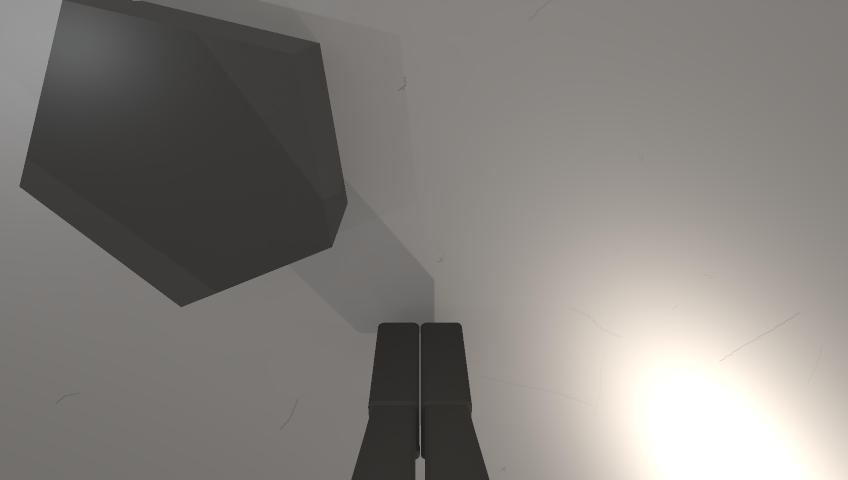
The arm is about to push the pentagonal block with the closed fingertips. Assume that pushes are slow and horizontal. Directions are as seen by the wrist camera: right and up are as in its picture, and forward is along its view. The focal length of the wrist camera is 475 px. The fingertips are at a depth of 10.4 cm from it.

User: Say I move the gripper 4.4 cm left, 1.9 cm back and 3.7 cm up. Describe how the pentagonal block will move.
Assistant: It slides, and turns clockwise by about 25° (seen from above).
